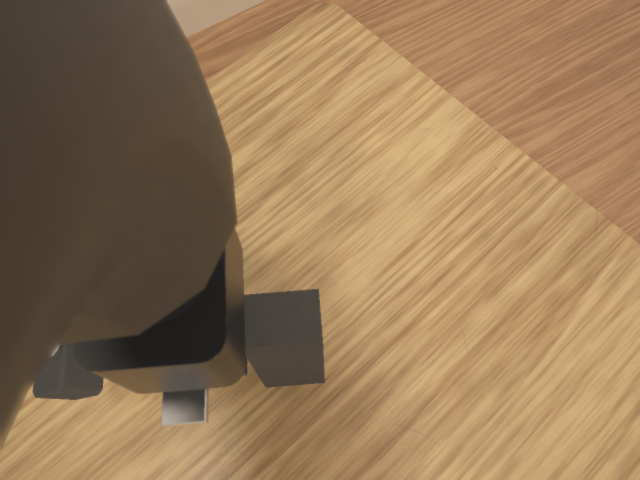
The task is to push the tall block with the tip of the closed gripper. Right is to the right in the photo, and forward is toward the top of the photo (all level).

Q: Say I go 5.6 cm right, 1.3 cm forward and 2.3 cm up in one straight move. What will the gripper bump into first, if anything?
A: The tall block
